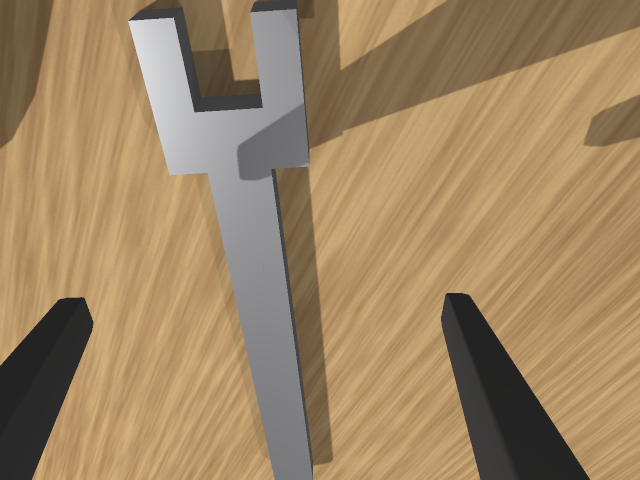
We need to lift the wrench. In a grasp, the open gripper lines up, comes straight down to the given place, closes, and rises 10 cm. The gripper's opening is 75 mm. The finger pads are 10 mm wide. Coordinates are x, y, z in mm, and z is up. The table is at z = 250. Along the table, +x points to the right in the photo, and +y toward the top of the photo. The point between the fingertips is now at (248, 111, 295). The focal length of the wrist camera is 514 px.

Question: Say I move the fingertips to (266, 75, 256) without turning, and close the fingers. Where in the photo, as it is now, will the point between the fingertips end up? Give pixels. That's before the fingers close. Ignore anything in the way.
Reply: (340, 302)

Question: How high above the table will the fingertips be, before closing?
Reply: 6 mm

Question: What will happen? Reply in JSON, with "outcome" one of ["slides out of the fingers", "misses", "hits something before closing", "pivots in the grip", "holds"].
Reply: {"outcome": "holds"}
